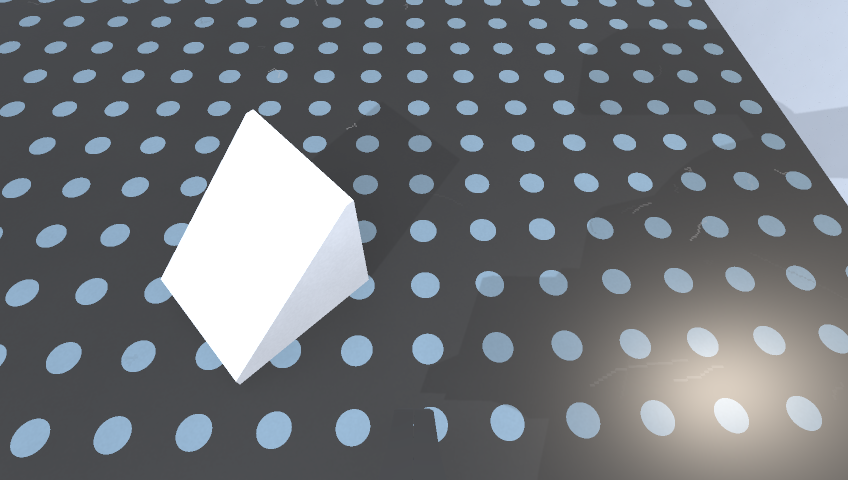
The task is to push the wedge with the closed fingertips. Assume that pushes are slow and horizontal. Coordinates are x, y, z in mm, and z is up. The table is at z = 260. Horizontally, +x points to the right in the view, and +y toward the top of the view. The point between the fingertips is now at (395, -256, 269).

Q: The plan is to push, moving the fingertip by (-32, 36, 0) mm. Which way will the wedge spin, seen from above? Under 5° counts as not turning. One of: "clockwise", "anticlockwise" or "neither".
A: neither

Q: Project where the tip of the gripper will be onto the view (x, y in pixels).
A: (299, 274)

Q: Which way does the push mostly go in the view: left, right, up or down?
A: up

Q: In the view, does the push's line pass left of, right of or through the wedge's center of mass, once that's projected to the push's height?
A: Through it
